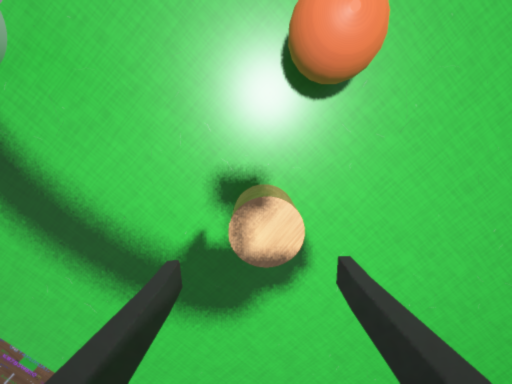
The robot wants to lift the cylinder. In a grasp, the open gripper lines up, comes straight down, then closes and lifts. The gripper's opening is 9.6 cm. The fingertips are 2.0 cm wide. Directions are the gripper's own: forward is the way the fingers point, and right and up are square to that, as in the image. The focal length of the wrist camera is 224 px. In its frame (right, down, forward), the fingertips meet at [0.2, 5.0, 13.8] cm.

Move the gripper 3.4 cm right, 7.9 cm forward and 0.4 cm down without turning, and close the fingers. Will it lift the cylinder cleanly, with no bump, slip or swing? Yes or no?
No

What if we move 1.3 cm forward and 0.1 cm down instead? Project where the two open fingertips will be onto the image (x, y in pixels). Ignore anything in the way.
[187, 264] and [330, 261]

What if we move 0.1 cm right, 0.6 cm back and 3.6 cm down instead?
[186, 330] and [339, 326]
